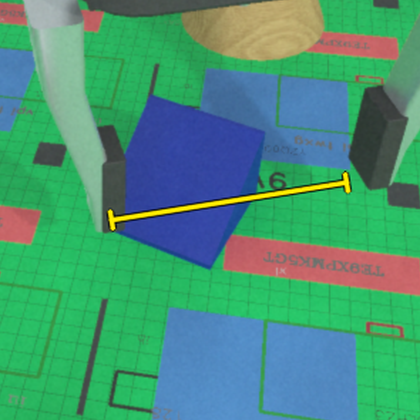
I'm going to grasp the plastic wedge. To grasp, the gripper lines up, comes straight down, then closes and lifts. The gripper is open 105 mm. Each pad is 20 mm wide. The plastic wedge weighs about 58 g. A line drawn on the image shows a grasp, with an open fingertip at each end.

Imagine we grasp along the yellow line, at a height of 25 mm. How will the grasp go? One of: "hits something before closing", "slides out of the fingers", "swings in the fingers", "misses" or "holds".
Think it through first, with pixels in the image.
Open fingertips: (111, 220) and (346, 182)
Way in: clear.
The fingers overlap it by 1 mm from their tips.
They meet a corner or a slope.
That's too steep for friction to hold.
Answer: slides out of the fingers
